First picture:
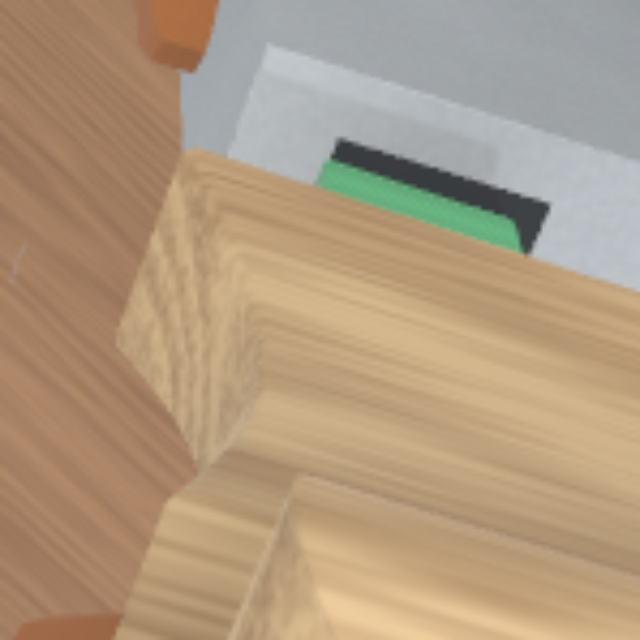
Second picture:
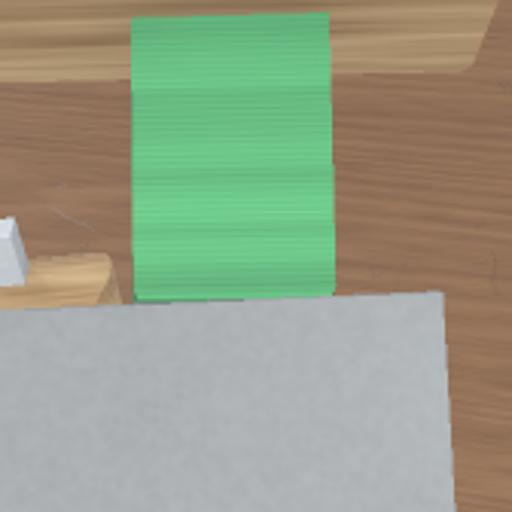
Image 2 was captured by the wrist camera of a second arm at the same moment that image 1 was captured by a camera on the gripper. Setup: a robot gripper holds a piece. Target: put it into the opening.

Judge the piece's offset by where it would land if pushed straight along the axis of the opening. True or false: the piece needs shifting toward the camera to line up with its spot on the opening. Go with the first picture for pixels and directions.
False
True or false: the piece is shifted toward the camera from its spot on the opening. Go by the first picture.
True
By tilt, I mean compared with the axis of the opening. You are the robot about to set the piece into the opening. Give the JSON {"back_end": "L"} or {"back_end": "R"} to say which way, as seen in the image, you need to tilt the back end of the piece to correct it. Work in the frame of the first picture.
{"back_end": "R"}
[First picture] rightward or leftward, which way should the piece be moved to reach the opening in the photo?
rightward
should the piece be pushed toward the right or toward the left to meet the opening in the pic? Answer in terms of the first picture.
toward the right
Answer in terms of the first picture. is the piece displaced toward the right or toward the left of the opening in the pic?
toward the left
